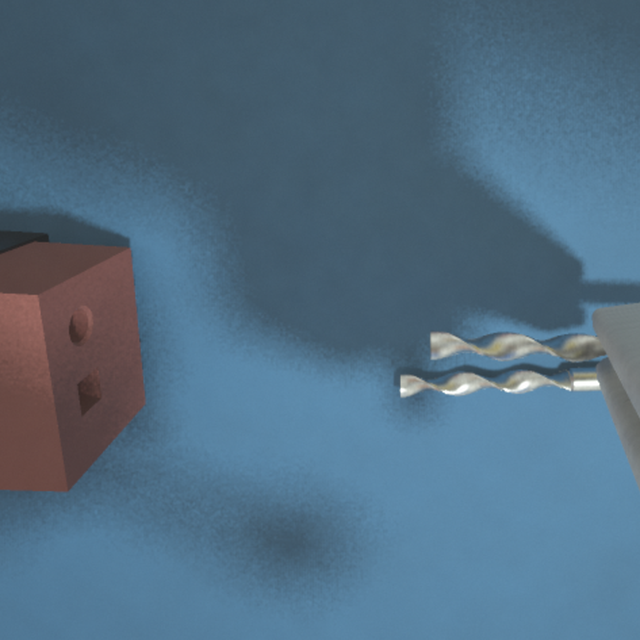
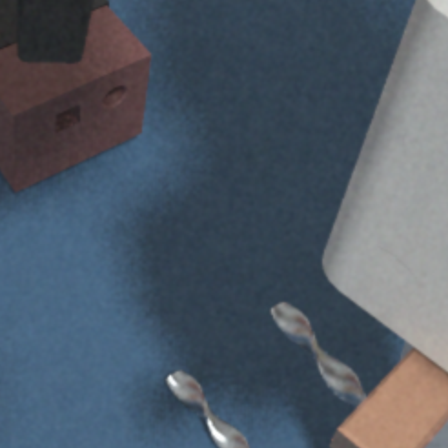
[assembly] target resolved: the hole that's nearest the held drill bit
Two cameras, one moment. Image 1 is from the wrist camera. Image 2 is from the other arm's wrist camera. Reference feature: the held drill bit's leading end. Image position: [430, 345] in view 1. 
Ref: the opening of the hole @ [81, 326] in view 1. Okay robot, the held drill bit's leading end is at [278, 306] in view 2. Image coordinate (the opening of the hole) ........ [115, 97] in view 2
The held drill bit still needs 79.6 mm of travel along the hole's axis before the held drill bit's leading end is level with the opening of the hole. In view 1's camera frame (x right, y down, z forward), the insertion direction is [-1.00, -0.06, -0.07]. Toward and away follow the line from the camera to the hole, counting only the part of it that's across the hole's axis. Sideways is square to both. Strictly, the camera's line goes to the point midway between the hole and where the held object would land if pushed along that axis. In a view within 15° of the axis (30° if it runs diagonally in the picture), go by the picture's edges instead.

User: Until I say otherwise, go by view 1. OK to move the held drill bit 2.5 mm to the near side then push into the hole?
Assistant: Yes. It's already straight, so go ahead.
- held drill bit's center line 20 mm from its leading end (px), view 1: [512, 346]
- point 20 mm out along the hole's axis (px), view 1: [172, 330]
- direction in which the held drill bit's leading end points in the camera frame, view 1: [-1.00, -0.03, -0.07]
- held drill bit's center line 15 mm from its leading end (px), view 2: [318, 353]
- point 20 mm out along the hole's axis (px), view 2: [152, 142]
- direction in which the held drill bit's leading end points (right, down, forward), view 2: [-0.52, -0.66, 0.54]
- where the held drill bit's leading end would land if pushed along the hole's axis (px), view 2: [111, 103]
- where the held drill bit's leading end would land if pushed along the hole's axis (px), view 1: [87, 327]
